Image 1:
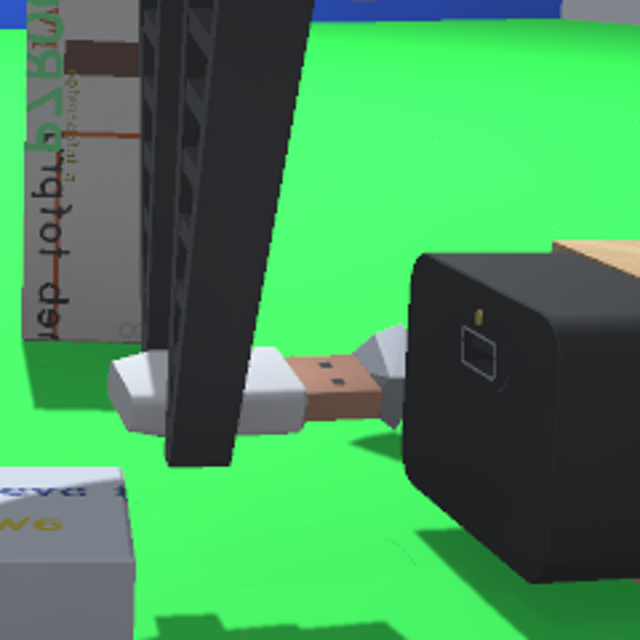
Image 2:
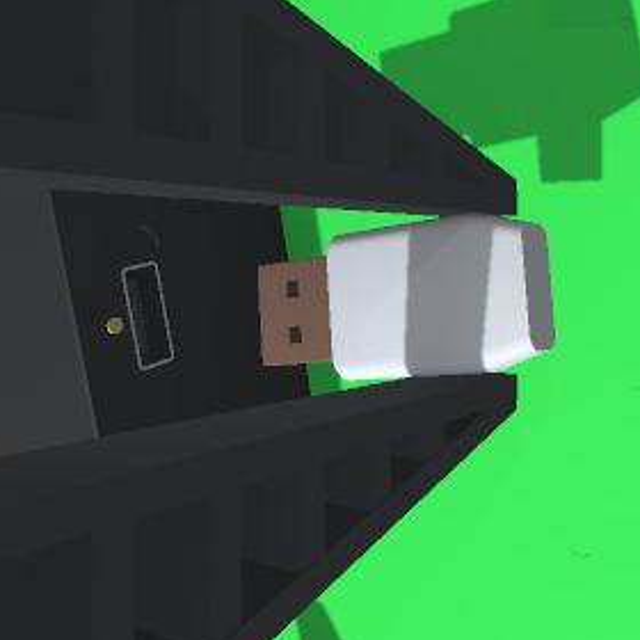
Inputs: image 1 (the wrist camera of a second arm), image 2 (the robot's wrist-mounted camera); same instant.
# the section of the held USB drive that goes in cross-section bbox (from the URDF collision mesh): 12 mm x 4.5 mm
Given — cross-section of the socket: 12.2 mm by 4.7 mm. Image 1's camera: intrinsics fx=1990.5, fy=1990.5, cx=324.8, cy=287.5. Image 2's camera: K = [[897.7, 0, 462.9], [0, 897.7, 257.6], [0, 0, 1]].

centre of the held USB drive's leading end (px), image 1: (367, 386)
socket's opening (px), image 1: (478, 352)
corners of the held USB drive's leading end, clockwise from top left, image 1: (354, 353), (384, 390), (379, 419), (350, 381)
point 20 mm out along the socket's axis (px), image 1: (346, 355)
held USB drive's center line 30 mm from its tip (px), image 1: (165, 394)
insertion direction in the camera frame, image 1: [0.95, -0.01, 0.30]
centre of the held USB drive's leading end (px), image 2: (272, 315)
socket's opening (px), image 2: (148, 315)
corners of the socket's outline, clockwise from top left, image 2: (123, 271), (154, 264), (171, 357), (141, 367)
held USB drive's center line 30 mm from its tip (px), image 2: (483, 292)
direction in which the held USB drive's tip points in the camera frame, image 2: [-0.84, 0.11, 0.53]
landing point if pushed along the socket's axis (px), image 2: (180, 317)
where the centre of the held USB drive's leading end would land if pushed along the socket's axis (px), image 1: (472, 383)
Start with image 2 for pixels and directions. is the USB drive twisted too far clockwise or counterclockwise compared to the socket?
clockwise
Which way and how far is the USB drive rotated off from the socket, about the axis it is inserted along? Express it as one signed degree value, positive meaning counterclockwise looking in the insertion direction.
-13°
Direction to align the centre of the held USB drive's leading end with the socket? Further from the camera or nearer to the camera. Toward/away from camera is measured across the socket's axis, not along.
nearer
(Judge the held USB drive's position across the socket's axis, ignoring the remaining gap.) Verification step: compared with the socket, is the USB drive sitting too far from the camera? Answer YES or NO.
YES
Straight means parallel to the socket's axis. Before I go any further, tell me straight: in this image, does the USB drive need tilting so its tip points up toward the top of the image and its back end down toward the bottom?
Yes
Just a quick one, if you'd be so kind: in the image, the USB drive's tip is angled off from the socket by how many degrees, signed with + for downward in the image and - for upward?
+4°
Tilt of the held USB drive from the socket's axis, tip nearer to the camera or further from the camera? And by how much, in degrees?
further, 1°
